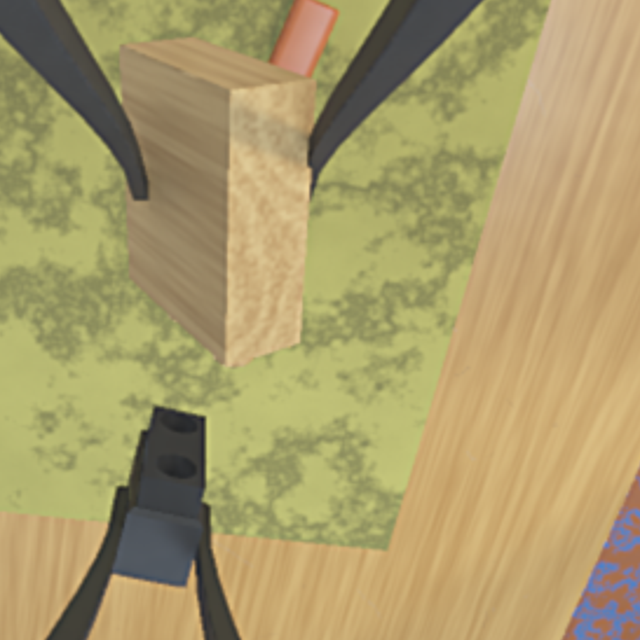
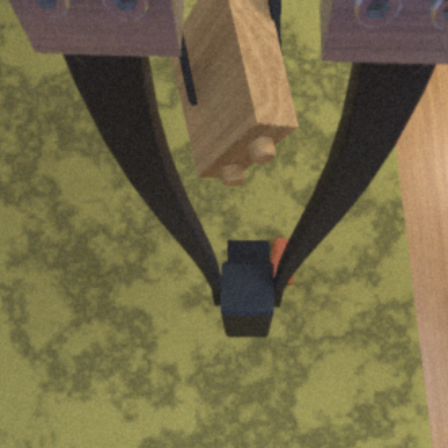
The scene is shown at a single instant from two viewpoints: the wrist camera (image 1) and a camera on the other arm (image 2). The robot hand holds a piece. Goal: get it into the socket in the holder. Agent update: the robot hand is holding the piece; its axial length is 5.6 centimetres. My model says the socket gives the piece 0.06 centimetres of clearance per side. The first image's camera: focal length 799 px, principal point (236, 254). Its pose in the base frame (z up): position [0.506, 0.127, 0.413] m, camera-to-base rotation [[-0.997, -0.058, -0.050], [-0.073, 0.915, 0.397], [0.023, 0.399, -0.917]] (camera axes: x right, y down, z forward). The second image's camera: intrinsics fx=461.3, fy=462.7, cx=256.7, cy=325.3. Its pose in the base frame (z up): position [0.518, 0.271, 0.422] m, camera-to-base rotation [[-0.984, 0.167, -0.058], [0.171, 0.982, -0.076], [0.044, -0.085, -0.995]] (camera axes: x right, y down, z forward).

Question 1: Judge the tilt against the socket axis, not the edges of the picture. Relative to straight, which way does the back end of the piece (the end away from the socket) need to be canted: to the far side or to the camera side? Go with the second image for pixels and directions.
Far side
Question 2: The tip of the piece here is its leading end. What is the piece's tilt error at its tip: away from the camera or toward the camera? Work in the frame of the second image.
The tip is off by 10.4° away from the camera.
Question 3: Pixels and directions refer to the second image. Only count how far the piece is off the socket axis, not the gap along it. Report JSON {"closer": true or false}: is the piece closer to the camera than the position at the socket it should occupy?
{"closer": true}
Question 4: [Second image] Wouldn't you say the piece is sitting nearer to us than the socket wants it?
Yes
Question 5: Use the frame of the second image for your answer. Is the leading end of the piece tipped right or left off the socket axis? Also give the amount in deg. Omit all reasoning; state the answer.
right, 13.7°
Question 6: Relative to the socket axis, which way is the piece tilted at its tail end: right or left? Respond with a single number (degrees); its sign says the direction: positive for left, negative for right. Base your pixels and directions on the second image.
13.7
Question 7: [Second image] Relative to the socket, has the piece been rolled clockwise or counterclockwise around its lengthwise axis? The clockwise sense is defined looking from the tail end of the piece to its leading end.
counterclockwise
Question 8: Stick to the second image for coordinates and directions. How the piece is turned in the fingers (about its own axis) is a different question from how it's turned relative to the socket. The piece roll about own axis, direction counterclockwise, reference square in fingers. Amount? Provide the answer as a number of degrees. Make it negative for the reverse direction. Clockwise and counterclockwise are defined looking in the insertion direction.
31.7
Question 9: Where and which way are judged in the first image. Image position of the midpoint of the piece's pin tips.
(208, 335)
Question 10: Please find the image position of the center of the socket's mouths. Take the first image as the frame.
(177, 443)
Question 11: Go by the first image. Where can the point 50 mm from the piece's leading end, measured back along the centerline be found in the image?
(209, 94)
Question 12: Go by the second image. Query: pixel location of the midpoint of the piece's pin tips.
(248, 171)
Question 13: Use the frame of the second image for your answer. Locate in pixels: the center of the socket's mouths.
(248, 258)
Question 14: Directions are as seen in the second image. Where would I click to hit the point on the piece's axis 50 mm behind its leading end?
(216, 31)
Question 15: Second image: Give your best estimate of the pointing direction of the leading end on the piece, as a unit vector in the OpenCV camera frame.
[0.22, 0.97, -0.03]
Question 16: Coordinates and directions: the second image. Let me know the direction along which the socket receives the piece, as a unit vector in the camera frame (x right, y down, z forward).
[-0.01, 0.98, -0.22]
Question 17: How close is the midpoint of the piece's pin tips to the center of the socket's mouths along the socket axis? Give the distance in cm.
2.9 cm
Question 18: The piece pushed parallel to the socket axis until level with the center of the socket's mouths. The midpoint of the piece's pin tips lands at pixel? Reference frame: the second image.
(247, 251)
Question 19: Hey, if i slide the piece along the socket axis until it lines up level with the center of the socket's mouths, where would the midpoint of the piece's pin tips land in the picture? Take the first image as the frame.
(175, 457)
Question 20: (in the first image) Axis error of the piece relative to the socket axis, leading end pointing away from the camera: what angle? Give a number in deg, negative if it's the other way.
11.7
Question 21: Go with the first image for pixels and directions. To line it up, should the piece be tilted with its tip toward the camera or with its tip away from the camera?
Tilt it 11.7° with its tip toward the camera.
